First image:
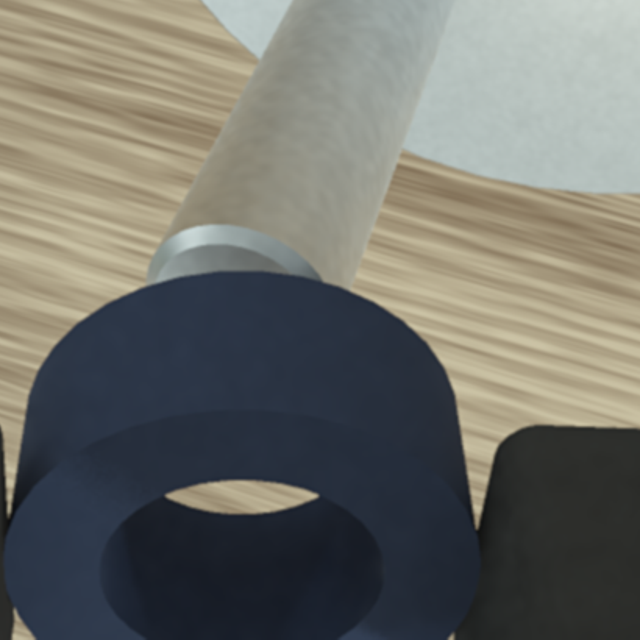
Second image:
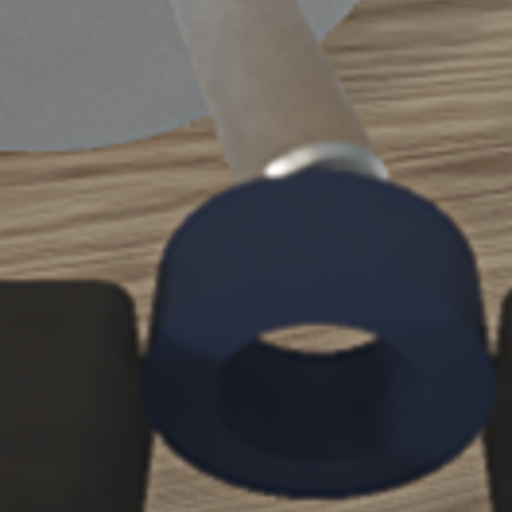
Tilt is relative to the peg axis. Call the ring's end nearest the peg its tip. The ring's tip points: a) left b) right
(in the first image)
a
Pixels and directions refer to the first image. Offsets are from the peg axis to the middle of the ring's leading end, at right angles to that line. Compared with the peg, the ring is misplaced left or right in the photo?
Right
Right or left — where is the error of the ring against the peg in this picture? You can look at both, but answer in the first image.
Right
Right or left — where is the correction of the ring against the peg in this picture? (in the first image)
Left
